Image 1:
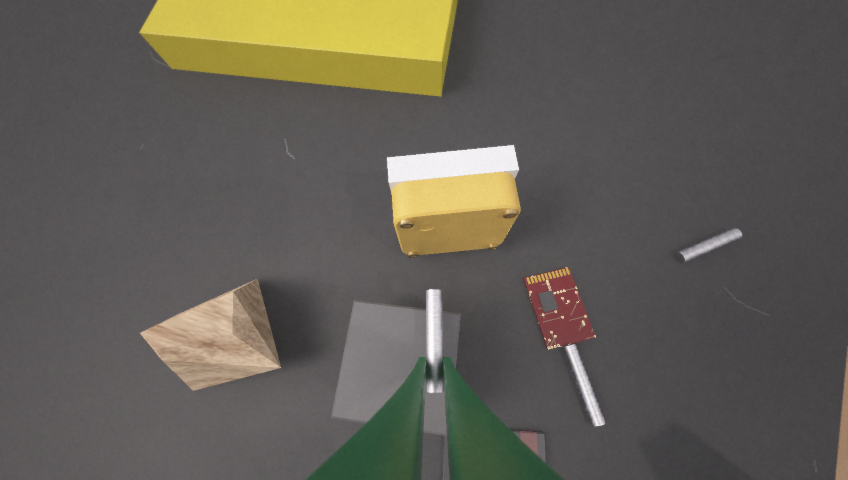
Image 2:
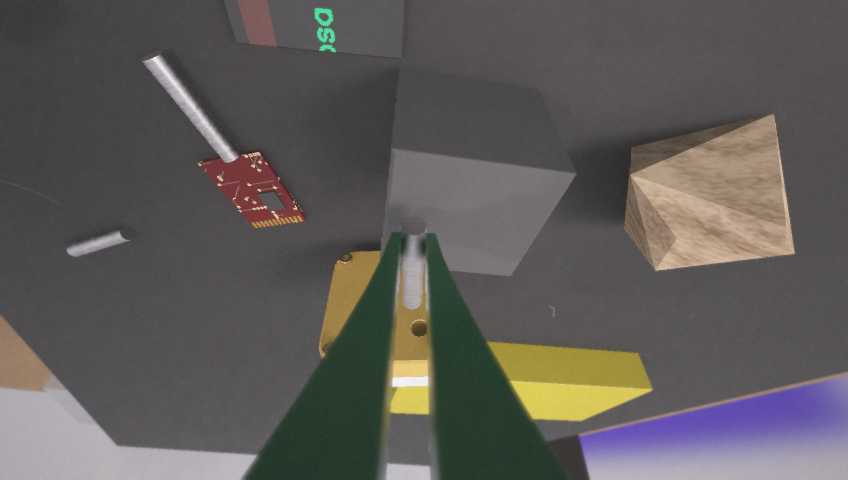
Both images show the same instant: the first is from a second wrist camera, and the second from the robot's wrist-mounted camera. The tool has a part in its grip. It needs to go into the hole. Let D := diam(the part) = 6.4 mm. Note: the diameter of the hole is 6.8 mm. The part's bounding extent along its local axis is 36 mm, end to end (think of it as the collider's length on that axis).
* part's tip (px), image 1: (434, 290)
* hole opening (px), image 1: (426, 227)
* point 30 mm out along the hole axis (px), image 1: (433, 297)
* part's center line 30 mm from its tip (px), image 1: (434, 373)
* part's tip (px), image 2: (412, 300)
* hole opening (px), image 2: (419, 327)
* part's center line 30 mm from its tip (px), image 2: (413, 241)
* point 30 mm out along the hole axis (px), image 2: (413, 287)
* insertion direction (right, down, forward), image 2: [0.06, 0.64, 0.77]
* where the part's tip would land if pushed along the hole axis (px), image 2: (418, 336)
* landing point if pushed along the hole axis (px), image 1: (427, 224)
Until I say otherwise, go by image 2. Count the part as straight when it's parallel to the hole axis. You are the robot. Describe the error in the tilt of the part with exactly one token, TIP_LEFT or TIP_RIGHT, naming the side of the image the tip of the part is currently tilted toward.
TIP_LEFT
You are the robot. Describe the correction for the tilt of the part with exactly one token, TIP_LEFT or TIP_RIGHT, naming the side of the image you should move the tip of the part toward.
TIP_RIGHT
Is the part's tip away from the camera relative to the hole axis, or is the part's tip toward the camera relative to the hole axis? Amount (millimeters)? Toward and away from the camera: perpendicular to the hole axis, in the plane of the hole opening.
toward, 3.6 mm
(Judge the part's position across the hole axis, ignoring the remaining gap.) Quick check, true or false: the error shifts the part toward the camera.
True
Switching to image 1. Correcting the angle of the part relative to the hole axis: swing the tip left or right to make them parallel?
left
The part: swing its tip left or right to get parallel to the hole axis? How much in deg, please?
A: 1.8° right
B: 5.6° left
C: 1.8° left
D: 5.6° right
B
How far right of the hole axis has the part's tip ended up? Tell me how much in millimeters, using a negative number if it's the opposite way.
+0.5
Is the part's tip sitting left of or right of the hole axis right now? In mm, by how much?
right, 0.5 mm
